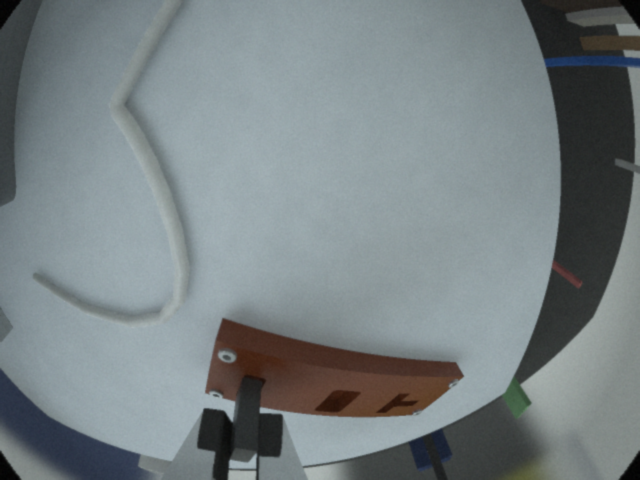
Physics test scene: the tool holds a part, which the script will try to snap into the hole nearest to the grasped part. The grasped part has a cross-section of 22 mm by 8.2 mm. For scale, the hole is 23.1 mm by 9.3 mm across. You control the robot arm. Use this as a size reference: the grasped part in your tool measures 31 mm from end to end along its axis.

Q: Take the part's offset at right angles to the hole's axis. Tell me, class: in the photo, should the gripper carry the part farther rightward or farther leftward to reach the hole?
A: It should carry it farther rightward.
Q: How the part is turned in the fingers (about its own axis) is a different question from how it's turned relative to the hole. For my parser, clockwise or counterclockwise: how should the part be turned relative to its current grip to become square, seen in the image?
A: counterclockwise
